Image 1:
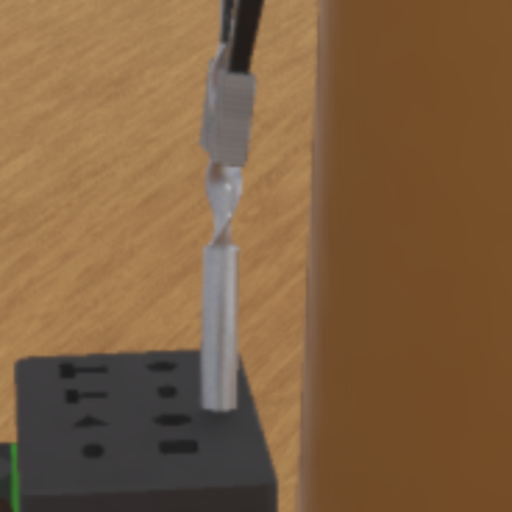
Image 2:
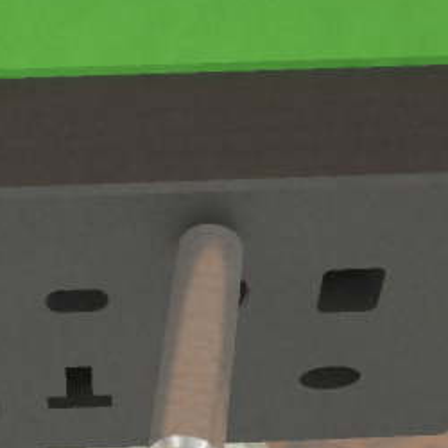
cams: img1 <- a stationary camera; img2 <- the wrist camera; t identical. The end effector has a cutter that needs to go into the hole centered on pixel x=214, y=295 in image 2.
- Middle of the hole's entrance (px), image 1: (172, 418)
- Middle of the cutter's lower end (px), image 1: (217, 411)
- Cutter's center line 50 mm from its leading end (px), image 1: (223, 176)
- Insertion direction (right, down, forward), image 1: [0.03, 0.99, 0.12]
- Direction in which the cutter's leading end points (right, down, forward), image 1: [-0.03, 1.00, -0.07]
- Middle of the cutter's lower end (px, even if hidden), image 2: (211, 245)
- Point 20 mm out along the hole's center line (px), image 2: (231, 418)
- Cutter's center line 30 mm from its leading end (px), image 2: (188, 428)
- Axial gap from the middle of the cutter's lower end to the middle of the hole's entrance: 1 mm
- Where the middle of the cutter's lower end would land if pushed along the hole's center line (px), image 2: (210, 240)
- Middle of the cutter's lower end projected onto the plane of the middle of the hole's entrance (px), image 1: (217, 414)
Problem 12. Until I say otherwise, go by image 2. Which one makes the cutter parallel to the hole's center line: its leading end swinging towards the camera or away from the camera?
Towards
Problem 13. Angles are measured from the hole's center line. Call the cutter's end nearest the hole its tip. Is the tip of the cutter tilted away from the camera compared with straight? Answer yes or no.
yes
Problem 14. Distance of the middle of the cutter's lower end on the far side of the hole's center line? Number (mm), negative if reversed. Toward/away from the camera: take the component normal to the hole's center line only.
-10
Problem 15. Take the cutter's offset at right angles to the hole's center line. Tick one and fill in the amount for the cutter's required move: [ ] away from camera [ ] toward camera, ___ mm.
Away from camera, 10 mm
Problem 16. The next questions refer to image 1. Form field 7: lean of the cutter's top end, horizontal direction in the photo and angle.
Right, 3°
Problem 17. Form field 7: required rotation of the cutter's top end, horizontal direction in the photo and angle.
Left, 3°
